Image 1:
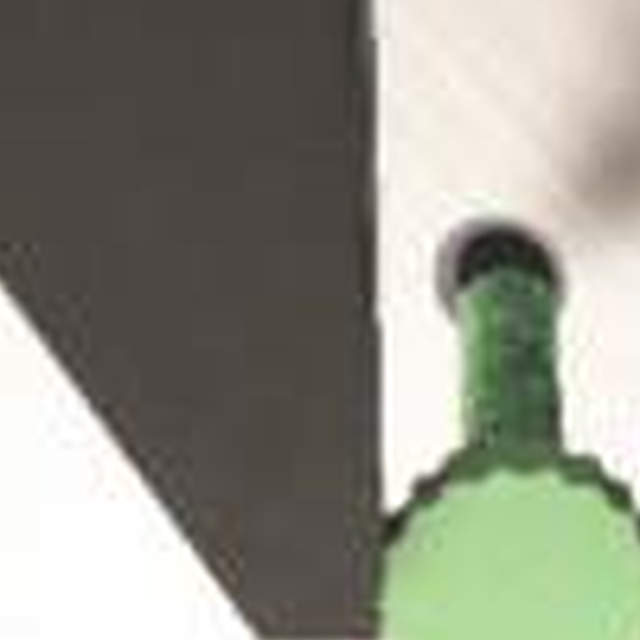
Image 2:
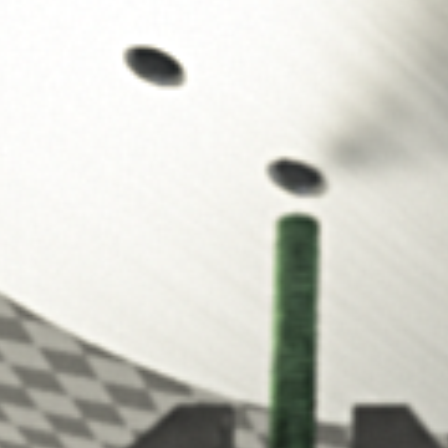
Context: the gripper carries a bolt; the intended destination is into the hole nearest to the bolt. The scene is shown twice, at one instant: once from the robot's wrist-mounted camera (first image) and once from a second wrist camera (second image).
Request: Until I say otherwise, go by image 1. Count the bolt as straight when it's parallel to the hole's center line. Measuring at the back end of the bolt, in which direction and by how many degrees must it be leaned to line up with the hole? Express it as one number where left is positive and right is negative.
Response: +16°

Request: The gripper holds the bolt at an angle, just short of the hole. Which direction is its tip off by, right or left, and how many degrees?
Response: Left, 16 degrees

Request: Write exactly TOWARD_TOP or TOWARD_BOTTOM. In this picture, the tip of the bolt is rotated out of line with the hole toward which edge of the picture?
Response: TOWARD_TOP

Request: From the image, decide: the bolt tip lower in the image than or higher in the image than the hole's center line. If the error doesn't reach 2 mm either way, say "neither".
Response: neither

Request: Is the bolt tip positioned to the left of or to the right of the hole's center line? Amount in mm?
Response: 1.8 mm right

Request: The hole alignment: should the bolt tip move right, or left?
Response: Left
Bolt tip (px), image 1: (506, 313)
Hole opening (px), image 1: (500, 281)
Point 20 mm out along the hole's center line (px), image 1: (389, 423)
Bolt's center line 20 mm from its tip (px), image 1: (514, 483)
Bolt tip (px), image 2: (297, 222)
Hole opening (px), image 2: (297, 178)
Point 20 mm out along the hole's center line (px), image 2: (238, 339)
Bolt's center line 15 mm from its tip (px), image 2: (294, 353)
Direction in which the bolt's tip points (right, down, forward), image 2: [0.00, -0.89, 0.45]
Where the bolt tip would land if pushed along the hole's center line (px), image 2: (313, 180)
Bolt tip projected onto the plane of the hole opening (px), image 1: (534, 277)

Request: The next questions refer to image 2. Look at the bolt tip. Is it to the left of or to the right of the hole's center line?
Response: Right

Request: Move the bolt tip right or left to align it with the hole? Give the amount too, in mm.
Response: 1.6 mm left
